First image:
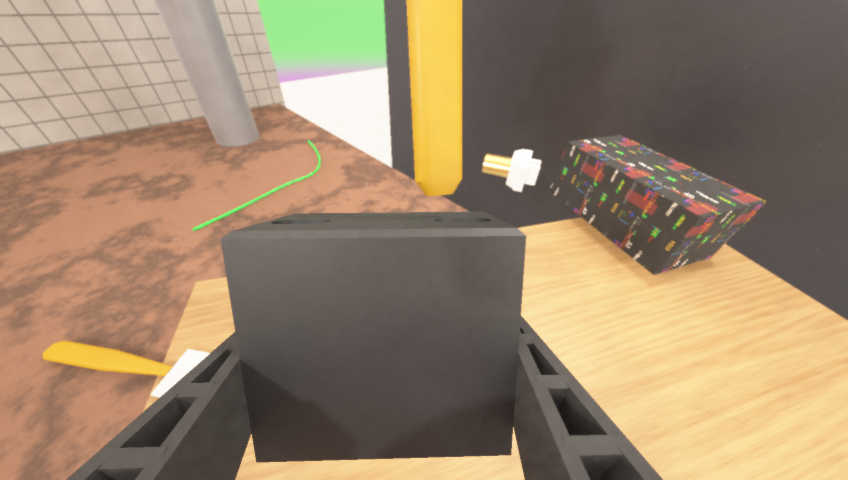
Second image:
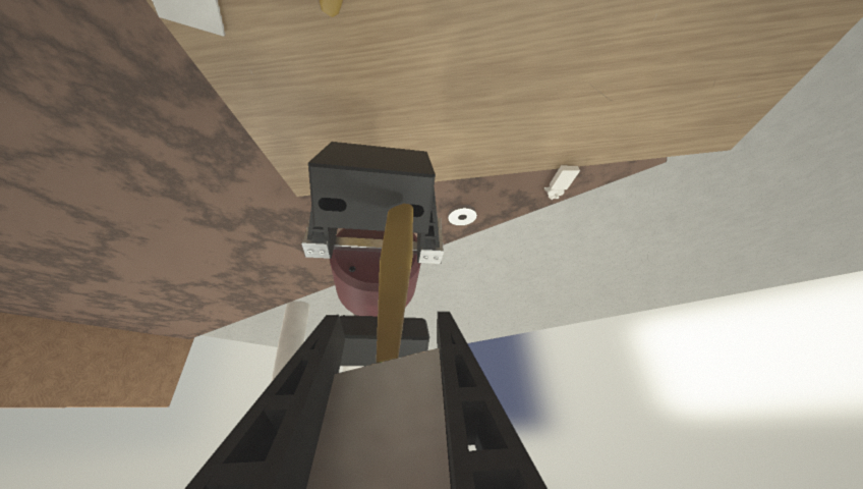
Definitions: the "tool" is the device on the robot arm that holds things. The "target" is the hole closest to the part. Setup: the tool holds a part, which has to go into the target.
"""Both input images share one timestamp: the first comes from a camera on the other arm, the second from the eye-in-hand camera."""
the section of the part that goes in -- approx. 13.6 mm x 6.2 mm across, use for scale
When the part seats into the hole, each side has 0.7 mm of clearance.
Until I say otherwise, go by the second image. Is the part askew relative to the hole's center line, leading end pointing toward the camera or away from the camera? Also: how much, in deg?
Toward, 4 deg

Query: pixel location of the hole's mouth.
(410, 210)

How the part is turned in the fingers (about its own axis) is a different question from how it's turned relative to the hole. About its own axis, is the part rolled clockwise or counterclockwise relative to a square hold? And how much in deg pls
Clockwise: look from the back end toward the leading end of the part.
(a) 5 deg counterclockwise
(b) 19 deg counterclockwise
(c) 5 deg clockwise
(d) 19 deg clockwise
b

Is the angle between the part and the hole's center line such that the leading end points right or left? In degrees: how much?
Right, 2 deg

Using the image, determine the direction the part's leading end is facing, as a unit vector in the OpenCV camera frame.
[-0.05, -0.56, 0.83]

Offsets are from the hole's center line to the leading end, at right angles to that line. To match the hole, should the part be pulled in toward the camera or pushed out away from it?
Pushed out

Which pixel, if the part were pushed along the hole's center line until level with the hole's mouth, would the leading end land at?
(400, 203)

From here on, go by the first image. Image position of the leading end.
(439, 194)

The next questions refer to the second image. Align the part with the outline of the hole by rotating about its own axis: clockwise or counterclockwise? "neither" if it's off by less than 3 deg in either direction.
Clockwise

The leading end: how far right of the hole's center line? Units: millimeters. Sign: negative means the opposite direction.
-5

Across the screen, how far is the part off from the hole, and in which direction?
5 mm to the left

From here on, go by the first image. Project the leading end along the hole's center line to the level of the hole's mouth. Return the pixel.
(439, 218)

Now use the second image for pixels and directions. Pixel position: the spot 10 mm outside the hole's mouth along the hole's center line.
(411, 217)

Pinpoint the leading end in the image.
(400, 207)

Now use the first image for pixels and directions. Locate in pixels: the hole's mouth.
(462, 219)

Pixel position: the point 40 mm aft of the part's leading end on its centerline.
(435, 22)

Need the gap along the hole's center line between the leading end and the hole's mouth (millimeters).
7 mm

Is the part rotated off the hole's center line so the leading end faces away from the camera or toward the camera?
Away
